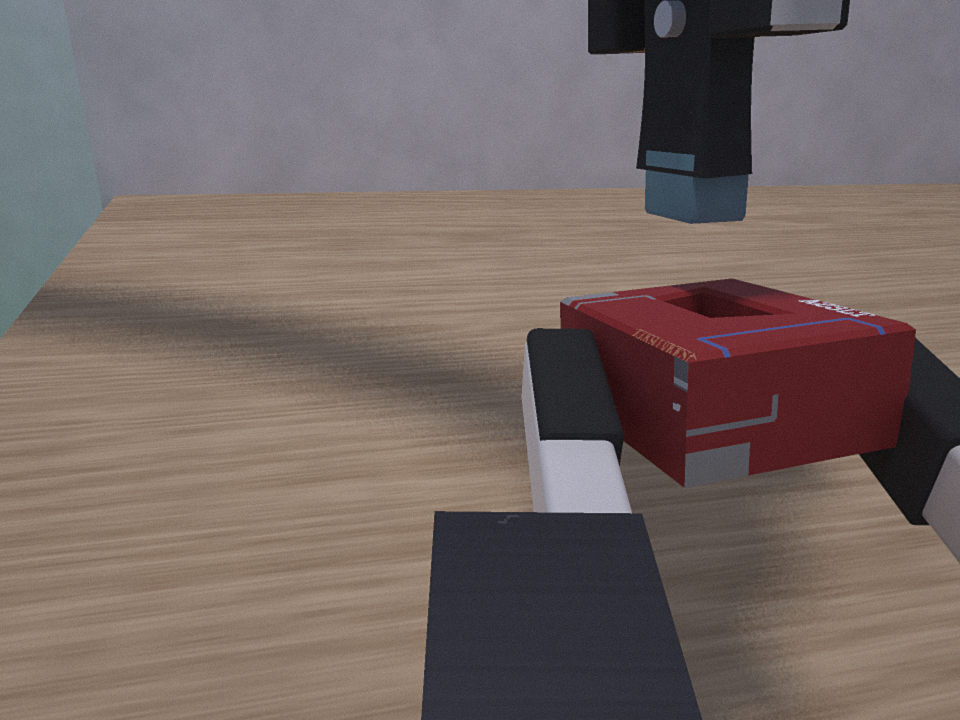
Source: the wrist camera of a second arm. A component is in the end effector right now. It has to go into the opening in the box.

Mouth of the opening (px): (713, 302)
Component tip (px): (688, 215)
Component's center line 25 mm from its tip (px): (696, 40)
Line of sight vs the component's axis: 81°
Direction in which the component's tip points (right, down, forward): [0.05, 0.94, 0.34]
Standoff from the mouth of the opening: 11.2 mm
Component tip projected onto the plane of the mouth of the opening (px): (686, 287)
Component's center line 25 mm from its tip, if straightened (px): (693, 41)
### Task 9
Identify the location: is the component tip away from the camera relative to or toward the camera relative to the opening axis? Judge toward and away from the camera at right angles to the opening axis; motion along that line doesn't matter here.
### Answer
Away
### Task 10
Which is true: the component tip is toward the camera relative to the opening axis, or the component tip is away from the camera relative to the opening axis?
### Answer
Away
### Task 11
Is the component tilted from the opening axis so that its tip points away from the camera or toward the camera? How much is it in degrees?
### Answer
Away, 3°
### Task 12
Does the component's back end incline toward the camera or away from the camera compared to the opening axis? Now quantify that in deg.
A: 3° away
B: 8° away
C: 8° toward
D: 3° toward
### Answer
D
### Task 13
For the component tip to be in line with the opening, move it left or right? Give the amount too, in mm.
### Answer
Right, 4.0 mm
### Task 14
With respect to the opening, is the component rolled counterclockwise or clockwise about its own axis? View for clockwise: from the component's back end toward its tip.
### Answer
Counterclockwise
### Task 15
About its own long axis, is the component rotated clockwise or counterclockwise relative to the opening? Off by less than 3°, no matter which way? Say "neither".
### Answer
neither
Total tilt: 4°
